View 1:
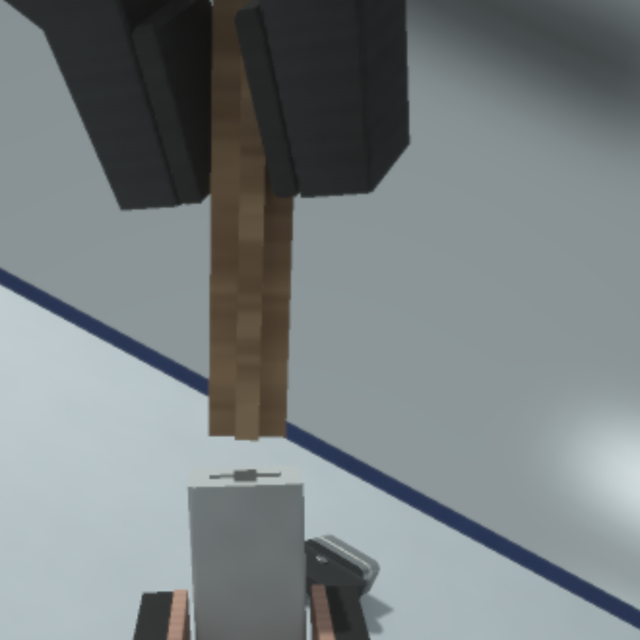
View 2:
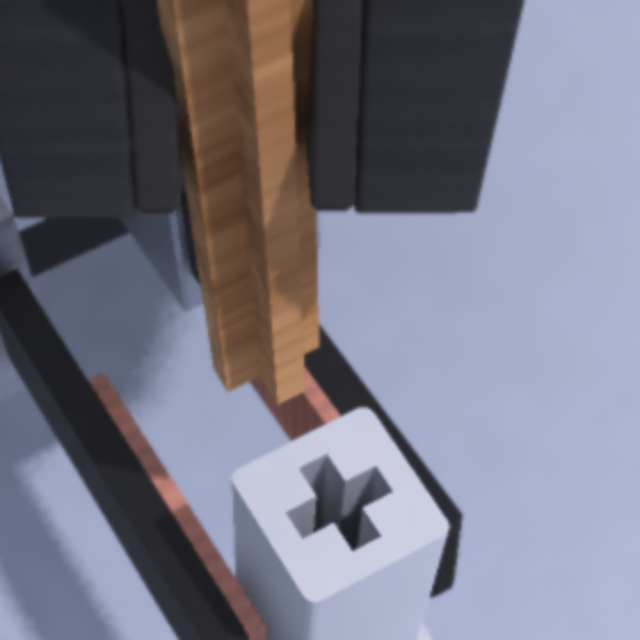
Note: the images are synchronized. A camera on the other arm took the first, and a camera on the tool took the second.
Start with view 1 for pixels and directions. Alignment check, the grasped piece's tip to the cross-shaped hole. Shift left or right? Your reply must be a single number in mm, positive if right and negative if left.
-0.3
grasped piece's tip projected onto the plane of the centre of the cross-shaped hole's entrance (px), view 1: x=249, y=493
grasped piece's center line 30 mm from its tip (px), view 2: x=243, y=86

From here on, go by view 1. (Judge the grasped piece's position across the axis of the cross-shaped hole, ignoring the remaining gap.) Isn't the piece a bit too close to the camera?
Yes
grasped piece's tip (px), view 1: x=247, y=435
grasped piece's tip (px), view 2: x=266, y=358

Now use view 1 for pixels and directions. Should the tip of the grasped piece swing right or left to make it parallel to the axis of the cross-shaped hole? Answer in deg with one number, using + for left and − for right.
-3

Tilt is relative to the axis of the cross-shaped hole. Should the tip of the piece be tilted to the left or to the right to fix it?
The tip should be tilted to the right.
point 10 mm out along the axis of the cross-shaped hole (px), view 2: x=347, y=438
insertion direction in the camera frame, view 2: [0.00, 0.40, 0.91]
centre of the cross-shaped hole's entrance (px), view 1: x=245, y=475
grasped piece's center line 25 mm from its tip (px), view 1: x=253, y=160

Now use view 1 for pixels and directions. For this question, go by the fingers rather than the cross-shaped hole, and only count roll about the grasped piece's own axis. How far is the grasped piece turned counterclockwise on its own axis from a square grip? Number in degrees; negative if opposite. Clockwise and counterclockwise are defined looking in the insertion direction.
28
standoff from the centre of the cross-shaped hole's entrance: 5.8 mm
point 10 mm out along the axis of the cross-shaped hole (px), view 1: x=242, y=382
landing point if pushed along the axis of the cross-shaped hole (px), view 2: x=265, y=397
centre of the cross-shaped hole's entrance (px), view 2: x=339, y=501
